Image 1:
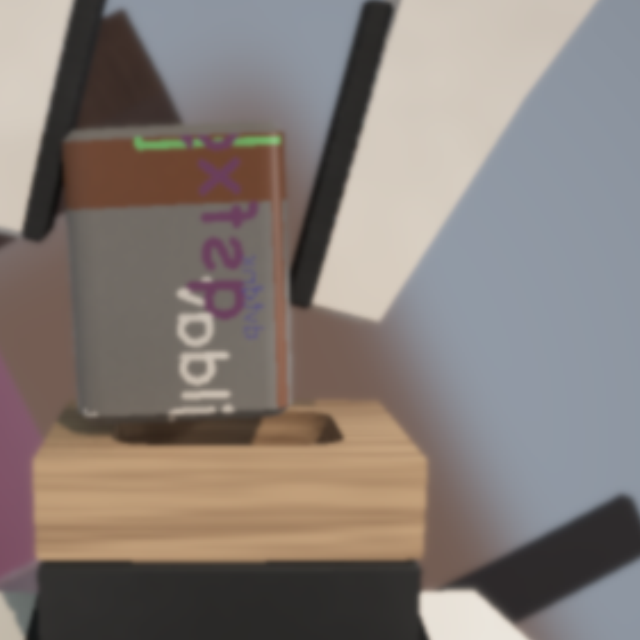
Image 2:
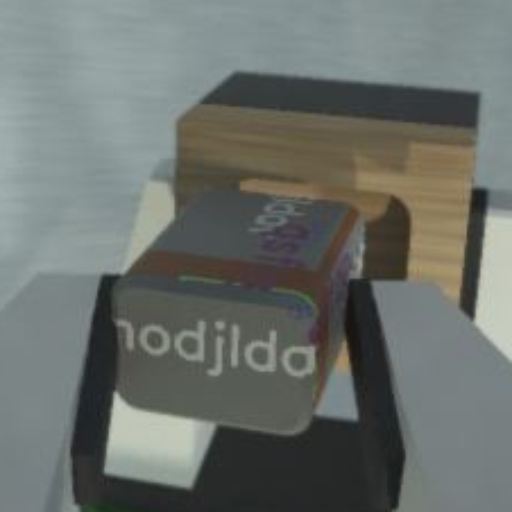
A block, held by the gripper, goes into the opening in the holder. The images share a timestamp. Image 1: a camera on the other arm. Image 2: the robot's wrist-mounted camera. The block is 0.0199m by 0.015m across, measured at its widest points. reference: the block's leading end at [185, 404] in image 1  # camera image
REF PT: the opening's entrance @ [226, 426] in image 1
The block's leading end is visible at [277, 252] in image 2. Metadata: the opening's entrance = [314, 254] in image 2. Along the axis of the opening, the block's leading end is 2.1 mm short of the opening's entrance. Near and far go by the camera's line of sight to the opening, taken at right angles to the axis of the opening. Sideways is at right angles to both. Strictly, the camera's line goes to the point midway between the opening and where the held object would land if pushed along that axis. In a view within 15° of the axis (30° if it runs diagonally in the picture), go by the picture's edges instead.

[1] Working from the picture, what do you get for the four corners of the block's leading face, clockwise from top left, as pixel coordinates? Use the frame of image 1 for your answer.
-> [97, 393], [273, 385], [283, 416], [87, 424]

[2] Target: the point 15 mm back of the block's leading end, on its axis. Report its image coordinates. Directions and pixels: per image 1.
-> [178, 249]

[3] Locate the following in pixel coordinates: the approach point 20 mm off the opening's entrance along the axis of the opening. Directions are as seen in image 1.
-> [227, 218]

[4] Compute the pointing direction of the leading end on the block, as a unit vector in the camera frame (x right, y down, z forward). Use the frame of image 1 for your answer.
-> [0.04, 0.97, 0.26]

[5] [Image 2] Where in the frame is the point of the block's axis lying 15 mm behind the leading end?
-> [242, 308]

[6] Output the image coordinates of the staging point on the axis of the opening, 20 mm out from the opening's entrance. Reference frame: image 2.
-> [280, 322]

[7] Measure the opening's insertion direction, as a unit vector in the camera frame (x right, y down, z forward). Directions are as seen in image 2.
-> [0.25, -0.24, 0.94]

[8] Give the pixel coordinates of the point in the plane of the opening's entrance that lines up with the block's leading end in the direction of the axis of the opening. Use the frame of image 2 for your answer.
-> [281, 246]

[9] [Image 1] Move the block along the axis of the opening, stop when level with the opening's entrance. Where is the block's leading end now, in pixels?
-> [185, 425]

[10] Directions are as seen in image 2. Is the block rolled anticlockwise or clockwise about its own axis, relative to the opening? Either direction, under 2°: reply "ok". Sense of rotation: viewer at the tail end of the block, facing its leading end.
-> ok

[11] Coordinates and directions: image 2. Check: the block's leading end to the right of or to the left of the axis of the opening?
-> left

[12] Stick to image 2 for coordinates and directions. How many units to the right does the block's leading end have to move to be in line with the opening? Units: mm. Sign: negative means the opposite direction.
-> 3.9

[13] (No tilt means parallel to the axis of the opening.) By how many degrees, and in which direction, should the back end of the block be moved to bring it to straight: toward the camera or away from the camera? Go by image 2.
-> 4°, toward the camera

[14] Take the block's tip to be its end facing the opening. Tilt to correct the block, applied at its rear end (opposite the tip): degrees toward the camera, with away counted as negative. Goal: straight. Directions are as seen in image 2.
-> 4°

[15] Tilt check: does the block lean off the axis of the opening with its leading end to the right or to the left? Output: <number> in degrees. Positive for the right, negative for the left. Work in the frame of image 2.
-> 1
